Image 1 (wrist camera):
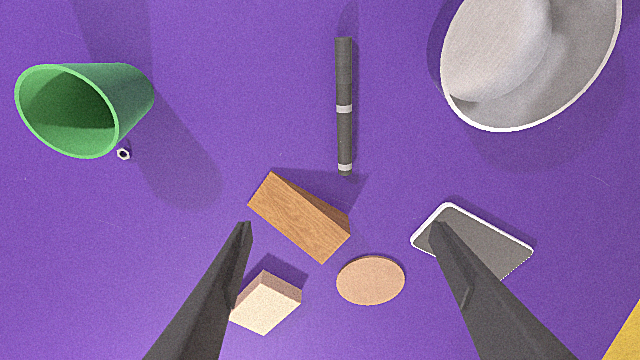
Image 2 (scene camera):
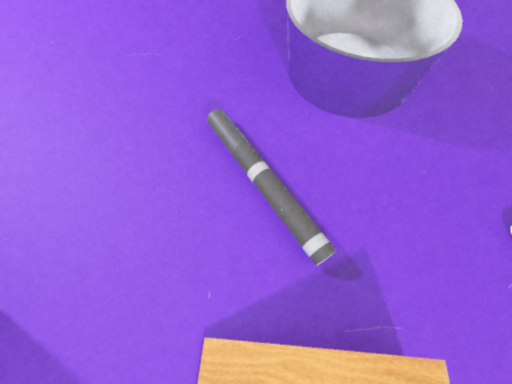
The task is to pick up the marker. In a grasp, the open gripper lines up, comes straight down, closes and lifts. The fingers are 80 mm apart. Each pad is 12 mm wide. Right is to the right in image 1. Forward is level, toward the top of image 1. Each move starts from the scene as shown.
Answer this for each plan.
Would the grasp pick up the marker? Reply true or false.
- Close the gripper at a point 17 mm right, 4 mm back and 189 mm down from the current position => false
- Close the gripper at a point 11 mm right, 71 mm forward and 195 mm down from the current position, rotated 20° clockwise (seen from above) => false
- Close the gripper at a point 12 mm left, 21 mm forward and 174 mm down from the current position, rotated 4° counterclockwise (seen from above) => false
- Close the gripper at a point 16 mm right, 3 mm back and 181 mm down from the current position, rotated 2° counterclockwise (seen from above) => false
